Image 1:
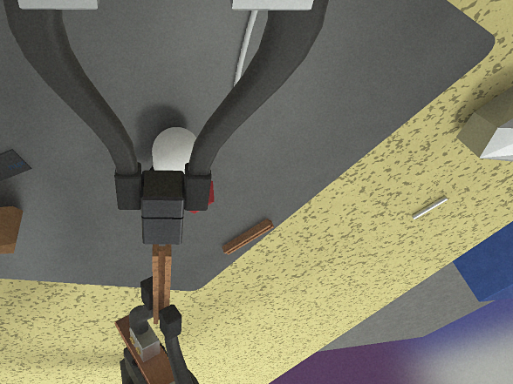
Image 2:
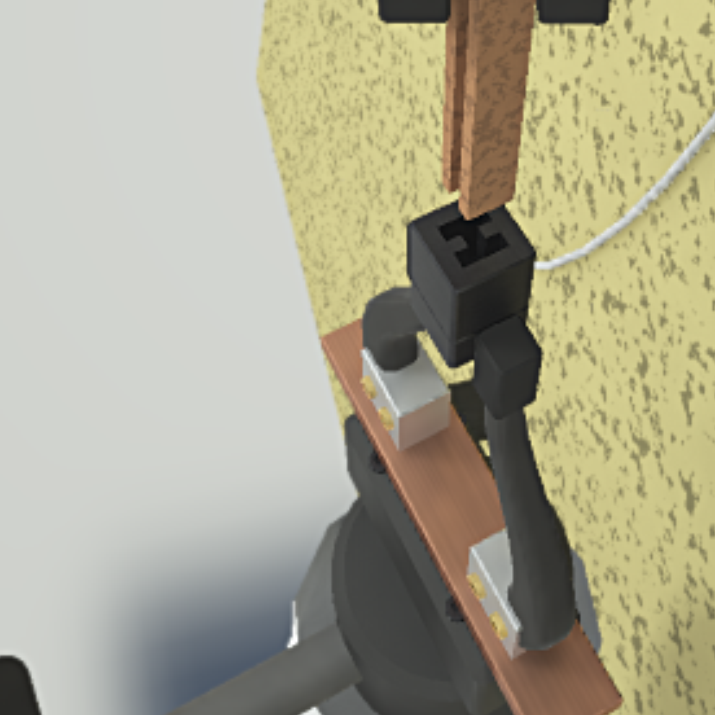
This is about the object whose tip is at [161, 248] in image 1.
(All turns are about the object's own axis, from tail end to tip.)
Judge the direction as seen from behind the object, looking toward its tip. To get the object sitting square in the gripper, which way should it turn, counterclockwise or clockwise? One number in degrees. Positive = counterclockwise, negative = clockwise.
-31
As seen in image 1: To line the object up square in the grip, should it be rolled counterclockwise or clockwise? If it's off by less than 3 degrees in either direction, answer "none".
Counterclockwise
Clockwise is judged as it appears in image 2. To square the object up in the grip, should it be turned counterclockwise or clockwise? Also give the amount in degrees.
31 degrees clockwise
